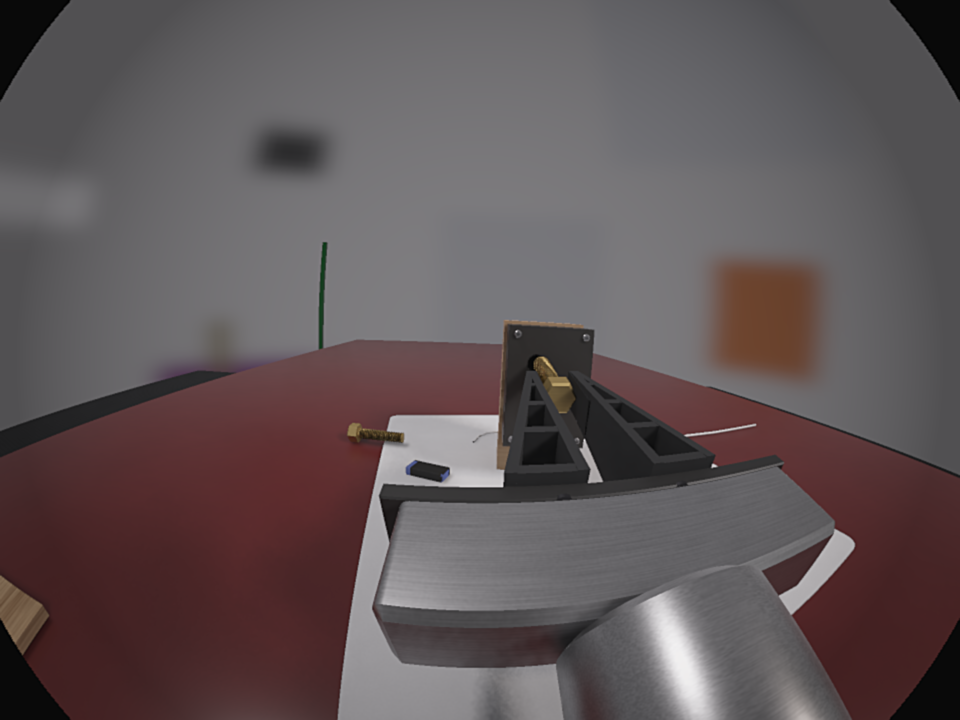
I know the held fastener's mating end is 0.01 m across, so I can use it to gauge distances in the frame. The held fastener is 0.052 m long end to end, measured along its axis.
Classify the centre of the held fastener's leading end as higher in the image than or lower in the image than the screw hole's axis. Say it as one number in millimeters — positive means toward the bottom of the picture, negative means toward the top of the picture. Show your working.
Tip at (541, 364), screw hole at (536, 364)
Gap along the axis ≈ 2.0 mm
Pushed straight in, it lands at (540, 363)
Its miss has a component of 0.4 px toward the top of the picture
Scale that way ≈ 1.6 px/mm
Offset = 0.4 / 1.6 = 0.2 mm
Final answer: -0.2
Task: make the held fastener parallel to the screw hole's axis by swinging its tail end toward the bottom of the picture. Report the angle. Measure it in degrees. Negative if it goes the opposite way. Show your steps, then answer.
Tip at (541, 364)
50 mm back along its center line: (558, 397)
If it were straight, that would be at (554, 378)
The difference has a component of 18.9 px toward the bottom of the picture
At about 2.07 px/mm, that's 18.9 / 2.07 = 9.1 mm
Its tail end leans asin(9.1 / 50) = 10° that way, so its tip points toward the top of the picture
Final answer: -10
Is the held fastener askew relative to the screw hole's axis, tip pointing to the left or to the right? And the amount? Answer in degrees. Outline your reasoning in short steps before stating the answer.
Tip at (541, 364)
50 mm back along its center line: (558, 397)
If it were straight, that would be at (554, 378)
The difference has a component of 4.9 px to the right
At about 2.06 px/mm, that's 4.9 / 2.06 = 2.4 mm
Its tail end leans asin(2.4 / 50) = 3° that way, so its tip points to the left
Final answer: 3° left
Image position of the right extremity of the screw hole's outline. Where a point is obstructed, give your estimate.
(544, 364)
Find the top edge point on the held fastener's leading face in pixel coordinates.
(541, 356)
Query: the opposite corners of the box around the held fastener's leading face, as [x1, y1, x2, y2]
[533, 356, 548, 371]
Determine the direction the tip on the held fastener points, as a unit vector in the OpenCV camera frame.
[0.00, -0.30, 0.95]
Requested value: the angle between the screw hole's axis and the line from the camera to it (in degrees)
10
